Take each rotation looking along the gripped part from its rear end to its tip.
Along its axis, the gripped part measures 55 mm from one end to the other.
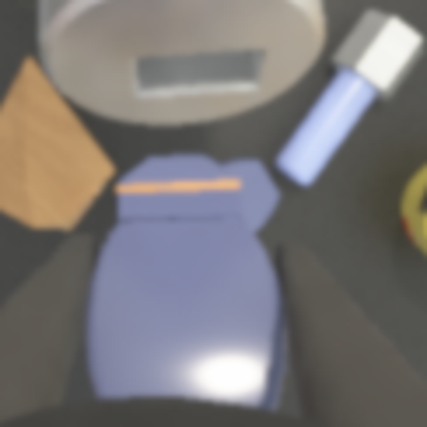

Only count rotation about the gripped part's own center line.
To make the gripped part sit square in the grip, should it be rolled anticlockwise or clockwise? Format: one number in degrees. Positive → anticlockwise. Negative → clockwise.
0
